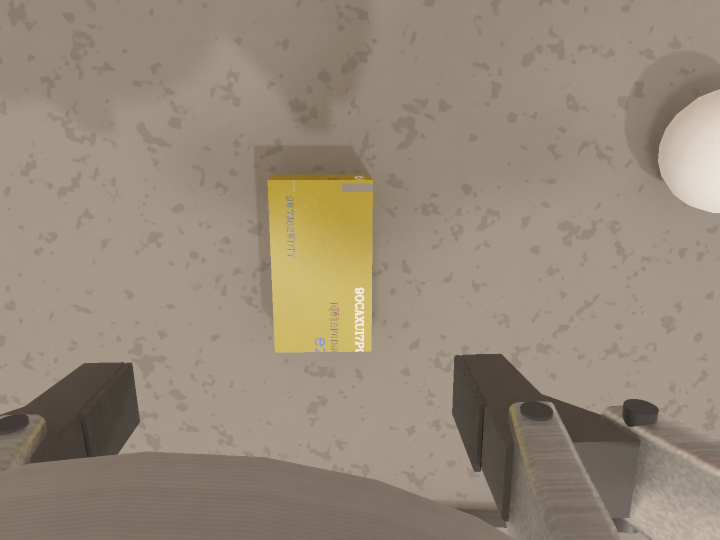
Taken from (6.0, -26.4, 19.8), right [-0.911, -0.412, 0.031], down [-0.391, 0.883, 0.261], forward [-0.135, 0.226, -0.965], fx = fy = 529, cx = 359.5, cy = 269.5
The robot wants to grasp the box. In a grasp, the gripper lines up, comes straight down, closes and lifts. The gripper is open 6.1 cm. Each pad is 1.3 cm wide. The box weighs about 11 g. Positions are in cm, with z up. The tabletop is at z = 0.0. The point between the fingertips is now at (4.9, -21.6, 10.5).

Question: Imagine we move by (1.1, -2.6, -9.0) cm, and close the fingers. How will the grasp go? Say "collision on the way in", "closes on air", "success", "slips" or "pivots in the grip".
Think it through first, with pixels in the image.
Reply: Open fingertips: (228, 190) and (406, 187)
Their height above the table: 1.4 cm
Way in: clear.
The fingers overlap it by 0.6 cm from their tips.
Width at the pads: 3.4 cm
Once gripped, the pads press on it head-on.
Weight: about 11 g
Center of mass: (323, 262), 2.7 cm horizontally from the middle of where it's gripped
The pads can hold that.
Answer: success

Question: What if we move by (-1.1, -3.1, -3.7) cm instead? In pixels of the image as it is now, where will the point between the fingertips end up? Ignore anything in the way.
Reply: (396, 230)

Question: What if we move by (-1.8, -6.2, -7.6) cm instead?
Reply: (449, 125)

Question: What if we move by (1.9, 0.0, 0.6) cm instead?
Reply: (192, 365)

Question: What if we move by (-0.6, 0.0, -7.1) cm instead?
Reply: (331, 290)

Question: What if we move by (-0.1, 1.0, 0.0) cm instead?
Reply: (281, 432)

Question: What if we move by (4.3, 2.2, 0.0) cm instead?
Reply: (44, 405)

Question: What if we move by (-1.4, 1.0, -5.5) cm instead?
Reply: (341, 345)

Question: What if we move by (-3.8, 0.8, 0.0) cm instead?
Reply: (450, 487)
